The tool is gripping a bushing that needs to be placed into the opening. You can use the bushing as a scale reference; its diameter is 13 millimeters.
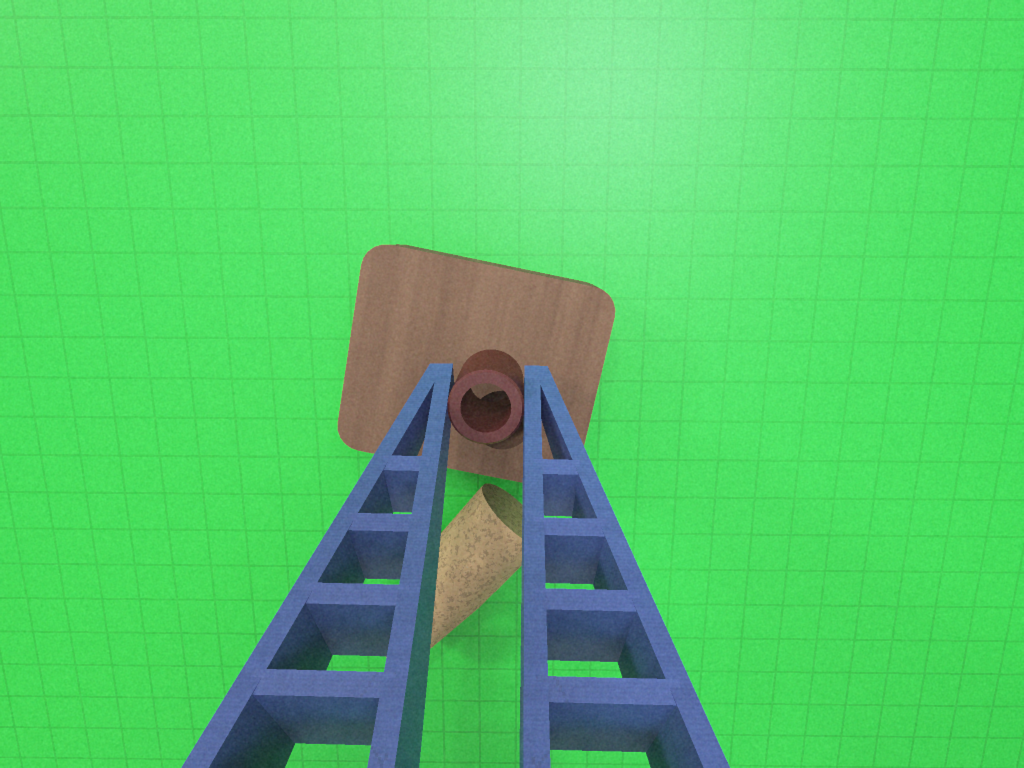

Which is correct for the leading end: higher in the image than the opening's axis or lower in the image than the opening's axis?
Higher
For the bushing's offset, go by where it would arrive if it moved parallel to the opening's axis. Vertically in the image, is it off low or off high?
High
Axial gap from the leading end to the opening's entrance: 8 mm
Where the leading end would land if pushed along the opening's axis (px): (492, 373)
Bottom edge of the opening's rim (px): (502, 449)
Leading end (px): (491, 381)
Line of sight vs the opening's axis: 16°
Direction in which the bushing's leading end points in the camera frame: [0.01, -0.22, 0.98]
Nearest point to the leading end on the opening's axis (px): (501, 431)
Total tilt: 0°
